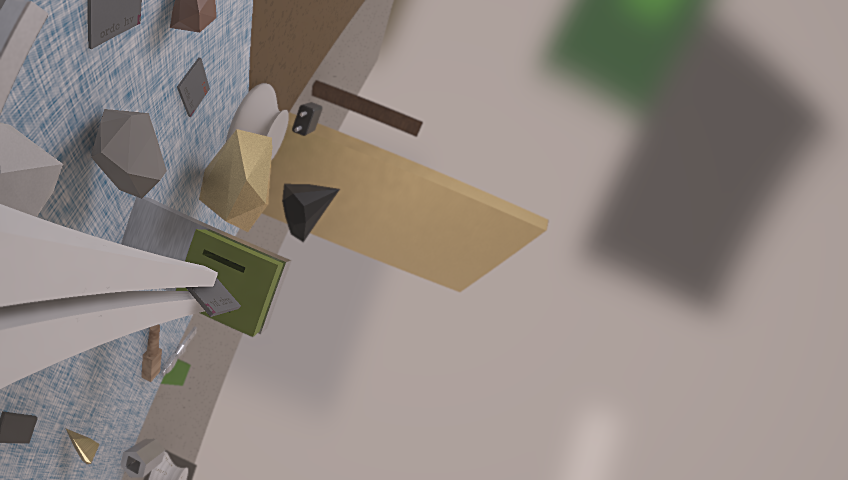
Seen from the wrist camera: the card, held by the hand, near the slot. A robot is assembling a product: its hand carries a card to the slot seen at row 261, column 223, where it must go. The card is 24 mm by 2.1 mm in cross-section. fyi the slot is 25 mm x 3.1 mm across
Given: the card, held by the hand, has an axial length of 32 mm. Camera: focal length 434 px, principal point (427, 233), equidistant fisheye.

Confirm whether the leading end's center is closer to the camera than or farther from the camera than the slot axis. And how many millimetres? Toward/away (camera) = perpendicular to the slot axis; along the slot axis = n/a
Closer, 5.6 mm

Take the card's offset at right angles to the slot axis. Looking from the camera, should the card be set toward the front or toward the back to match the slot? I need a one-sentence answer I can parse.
It should be set toward the back.

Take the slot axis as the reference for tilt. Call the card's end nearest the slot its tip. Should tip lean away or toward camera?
away

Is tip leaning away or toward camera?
toward

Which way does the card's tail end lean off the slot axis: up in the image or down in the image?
Up

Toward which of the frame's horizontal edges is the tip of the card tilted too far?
Toward the bottom edge

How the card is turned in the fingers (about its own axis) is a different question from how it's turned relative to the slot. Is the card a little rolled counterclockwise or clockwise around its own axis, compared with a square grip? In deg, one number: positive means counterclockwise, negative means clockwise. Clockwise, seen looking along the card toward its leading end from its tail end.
-24

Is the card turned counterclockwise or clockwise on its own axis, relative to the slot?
Clockwise

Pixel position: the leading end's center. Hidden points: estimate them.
(222, 287)

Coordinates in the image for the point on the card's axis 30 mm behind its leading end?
(194, 291)

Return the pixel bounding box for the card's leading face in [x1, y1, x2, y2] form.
[204, 267, 241, 308]

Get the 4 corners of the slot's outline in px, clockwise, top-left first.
(204, 249), (245, 267), (243, 273), (202, 254)

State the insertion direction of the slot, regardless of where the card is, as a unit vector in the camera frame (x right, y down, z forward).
[-0.13, 0.00, 0.99]

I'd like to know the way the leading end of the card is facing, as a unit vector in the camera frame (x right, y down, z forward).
[-0.08, 0.07, 0.99]

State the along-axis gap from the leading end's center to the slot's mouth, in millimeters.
26.6 mm

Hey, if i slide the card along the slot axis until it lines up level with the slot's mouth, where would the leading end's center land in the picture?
(239, 281)
